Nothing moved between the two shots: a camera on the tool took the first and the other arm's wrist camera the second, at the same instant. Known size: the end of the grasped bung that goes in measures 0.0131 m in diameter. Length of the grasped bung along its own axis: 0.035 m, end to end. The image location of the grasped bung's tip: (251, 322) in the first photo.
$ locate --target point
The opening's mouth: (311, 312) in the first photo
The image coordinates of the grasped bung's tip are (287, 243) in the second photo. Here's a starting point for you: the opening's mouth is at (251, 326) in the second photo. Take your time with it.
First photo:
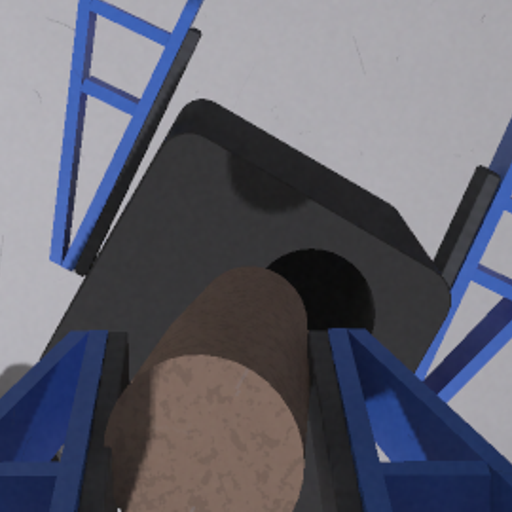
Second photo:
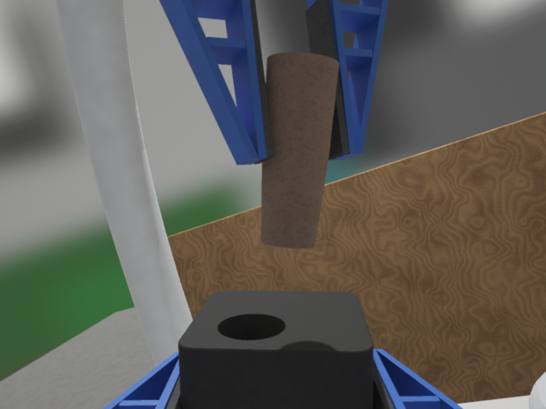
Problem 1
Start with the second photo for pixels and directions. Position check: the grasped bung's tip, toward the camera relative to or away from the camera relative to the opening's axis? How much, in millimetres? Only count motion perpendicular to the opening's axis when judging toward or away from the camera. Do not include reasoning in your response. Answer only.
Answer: Toward, 0.2 mm
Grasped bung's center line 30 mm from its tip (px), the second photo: (300, 90)
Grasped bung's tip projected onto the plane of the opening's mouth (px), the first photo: (250, 280)
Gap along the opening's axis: 17.1 mm
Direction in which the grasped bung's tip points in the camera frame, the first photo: [0.15, 0.04, 0.99]
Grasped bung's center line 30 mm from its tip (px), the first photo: (212, 429)
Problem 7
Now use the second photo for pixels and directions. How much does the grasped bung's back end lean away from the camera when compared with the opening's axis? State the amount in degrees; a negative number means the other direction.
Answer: 2.1
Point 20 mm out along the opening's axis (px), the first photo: (323, 367)
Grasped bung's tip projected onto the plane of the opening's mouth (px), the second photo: (288, 325)
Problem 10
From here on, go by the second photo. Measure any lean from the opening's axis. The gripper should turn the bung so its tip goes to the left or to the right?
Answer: So the tip goes to the right.
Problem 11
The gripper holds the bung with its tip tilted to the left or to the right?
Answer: The tip is tilted to the left.
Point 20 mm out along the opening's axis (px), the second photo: (249, 229)
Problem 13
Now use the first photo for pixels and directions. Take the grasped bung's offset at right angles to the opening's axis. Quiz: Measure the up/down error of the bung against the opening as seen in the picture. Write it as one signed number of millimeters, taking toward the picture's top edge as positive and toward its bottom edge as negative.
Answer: +3.4 mm
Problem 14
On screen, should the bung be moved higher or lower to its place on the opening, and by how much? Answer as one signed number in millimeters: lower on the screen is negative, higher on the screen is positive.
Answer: -3.4 mm
